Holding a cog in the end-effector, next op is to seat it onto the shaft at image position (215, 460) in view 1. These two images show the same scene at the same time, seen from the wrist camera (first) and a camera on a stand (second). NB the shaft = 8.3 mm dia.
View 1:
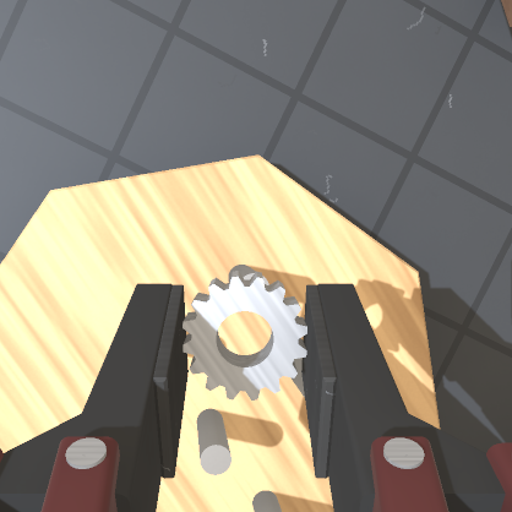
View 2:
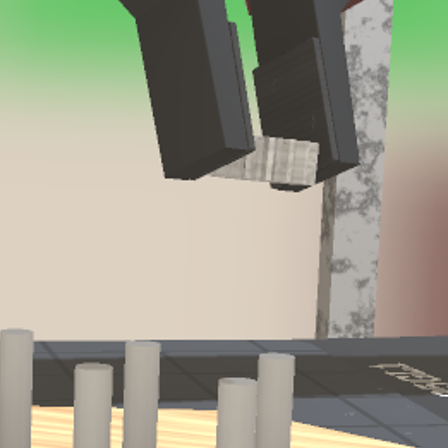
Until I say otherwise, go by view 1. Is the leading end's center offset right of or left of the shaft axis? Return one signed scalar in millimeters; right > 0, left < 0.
13.6
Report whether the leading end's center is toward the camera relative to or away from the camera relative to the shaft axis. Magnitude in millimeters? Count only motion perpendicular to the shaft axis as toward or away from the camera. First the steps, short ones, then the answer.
View 1: leading end at [244, 329], shaft at [215, 460]
View 2: leading end at [261, 180], shaft at [142, 343]
Let g be the gap along the axis, d the offset away from view 1's camera, and s the offset to the right in view 1
s ≈ 13.6 mm
In view 1 it looks -23.0 mm out along the axis: 0.37 g + 0.92 d - 0.1 s = -23.0
In view 2 it looks 35.6 mm out along the axis: 0.98 g + 0.11 d - 0.14 s = 35.6
Solving: g = 42.8 mm, d = -40.8 mm
So: toward, 40.8 mm
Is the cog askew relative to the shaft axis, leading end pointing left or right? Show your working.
Leading end at [244, 329]
10 mm back along its center line: [244, 340]
If it were straight, that would be at [250, 339]
The difference has a component of 6.2 px left
At about 5.67 px/mm, that's 6.2 / 5.67 = 1.1 mm
Its tail end leans asin(1.1 / 10) = 6° that way, so its leading end points right
So: right
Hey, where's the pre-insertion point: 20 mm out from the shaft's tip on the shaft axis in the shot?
[220, 492]
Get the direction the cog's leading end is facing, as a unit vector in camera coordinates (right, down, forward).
[0.00, -0.15, 0.99]
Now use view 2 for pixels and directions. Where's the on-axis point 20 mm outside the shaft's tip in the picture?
[145, 260]
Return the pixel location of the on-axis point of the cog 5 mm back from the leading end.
[263, 157]
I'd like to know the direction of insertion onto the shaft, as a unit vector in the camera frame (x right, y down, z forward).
[-0.03, 0.99, 0.17]
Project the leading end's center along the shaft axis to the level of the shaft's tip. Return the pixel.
[252, 375]
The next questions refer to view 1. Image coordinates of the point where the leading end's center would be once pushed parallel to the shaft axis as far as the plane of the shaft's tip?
[227, 300]
